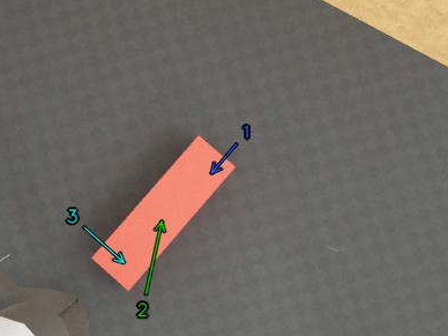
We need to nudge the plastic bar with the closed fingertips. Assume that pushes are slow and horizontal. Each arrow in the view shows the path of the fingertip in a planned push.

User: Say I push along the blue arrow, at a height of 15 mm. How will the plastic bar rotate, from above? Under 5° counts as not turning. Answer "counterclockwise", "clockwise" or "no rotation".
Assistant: no rotation
